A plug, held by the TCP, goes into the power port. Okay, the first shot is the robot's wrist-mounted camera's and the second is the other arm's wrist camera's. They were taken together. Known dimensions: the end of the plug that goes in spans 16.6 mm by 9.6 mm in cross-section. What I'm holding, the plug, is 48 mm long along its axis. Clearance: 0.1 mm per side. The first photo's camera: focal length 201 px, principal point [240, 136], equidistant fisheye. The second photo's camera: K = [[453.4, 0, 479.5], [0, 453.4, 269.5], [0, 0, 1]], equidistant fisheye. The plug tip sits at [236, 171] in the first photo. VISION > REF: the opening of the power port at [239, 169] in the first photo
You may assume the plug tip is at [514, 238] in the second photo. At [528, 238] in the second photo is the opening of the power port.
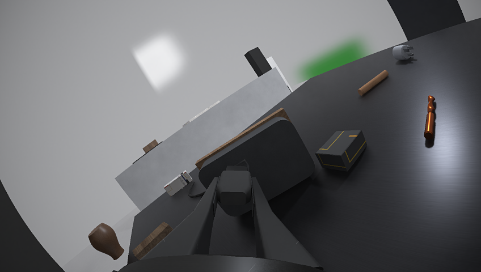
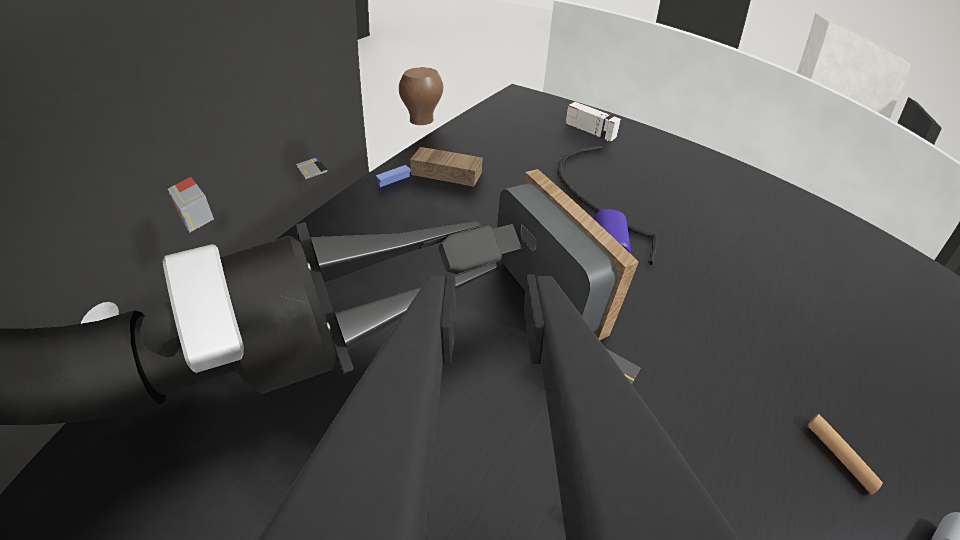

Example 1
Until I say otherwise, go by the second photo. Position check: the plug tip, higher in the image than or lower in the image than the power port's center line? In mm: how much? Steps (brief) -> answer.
Tip at [514, 238], power port at [528, 238]
Gap along the axis ≈ 11.0 mm
Pushed straight in, it lands at [529, 233]
Its miss has a component of 4.4 px toward the top of the picture
Scale that way ≈ 1.56 px/mm
Offset = 4.4 / 1.56 = 2.8 mm
Answer: 2.8 mm higher

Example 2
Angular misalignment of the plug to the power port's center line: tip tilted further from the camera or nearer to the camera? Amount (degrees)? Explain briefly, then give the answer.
If it were straight, the plug would be seen about 63° from end-on
It's seen about 61° from end-on
Its rear end leans 63 - 61 = 2° nearer to the camera, so its tip points further from the camera
Answer: 2° further

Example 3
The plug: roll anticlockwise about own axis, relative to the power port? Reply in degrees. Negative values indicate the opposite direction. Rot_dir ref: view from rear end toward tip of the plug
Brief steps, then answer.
Across its tip, its midline runs from [509, 226] to [519, 250]
Matched to the power port, that would run from [507, 230] to [521, 246]
So it's rolled about 33° clockwise
Answer: -33

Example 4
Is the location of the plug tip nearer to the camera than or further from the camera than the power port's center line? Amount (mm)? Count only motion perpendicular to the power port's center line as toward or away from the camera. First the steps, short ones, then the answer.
The second photo: tip at [514, 238], power port at [528, 238]
The first photo: tip at [236, 171], power port at [239, 169]
Let g be the gap along the axis, d the offset away from the second photo's camera, and s the offset downward in the second photo
s ≈ -2.8 mm
In the second photo it looks 8.3 mm out along the axis: 0.88 g + 0.48 d = 8.3
In the first photo it looks 1.3 mm out along the axis: 0.39 g + 0.9 d + 0.17 s = 1.3
Solving: g = 10.9 mm, d = -2.8 mm
Answer: 2.8 mm nearer

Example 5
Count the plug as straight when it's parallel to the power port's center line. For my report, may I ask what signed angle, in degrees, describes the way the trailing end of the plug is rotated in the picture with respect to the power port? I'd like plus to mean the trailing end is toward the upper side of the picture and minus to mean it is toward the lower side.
+2°

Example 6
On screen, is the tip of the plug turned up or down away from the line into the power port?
down
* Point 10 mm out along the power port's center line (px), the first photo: [239, 174]
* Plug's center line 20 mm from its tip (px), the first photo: [235, 180]
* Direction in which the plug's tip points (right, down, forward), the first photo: [0.03, -0.20, 0.98]
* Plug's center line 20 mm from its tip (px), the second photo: [486, 245]
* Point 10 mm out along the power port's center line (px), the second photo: [515, 242]
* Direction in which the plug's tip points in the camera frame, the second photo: [0.88, -0.26, 0.40]
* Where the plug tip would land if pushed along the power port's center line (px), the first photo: [237, 166]
